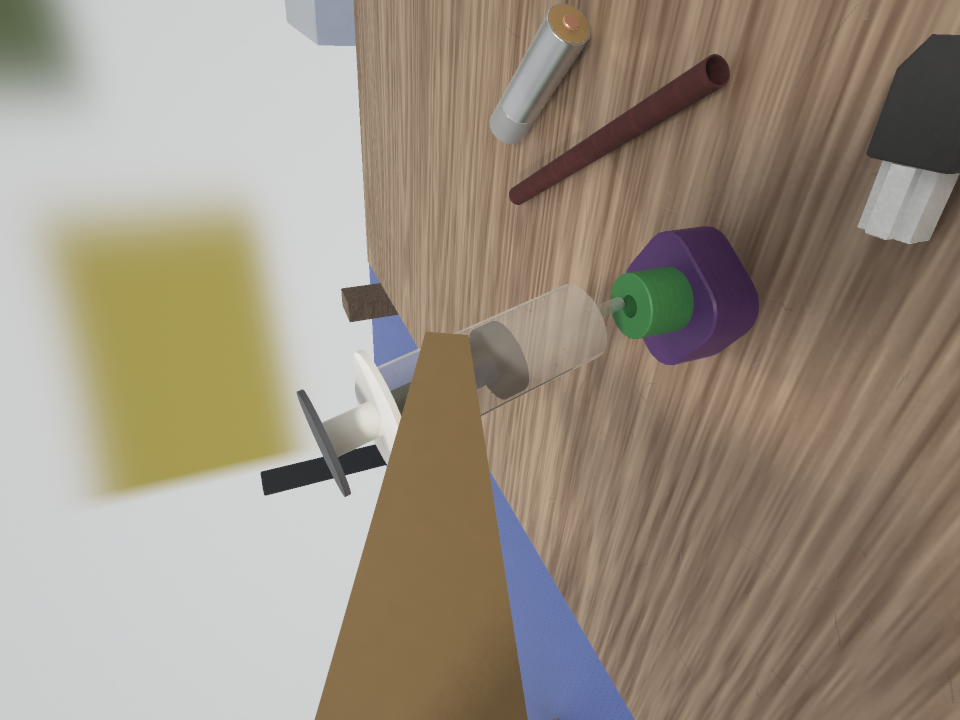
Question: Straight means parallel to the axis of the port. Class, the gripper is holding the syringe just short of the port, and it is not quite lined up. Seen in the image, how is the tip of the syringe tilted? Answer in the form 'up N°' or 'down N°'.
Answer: up 13°

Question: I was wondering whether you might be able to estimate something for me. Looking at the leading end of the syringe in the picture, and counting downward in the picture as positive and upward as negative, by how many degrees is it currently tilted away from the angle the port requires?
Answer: -13°

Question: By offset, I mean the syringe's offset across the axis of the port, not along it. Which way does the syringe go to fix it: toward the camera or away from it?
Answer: Toward the camera, 3.2 mm.

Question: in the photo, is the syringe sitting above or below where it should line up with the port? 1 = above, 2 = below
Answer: 1
